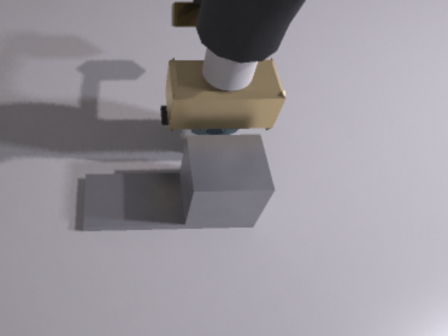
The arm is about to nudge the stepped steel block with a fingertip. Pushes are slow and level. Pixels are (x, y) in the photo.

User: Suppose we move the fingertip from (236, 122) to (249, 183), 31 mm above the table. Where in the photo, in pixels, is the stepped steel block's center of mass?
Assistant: (206, 186)

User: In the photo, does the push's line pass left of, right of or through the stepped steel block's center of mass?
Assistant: Right of it

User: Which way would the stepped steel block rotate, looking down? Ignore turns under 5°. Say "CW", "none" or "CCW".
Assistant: CW
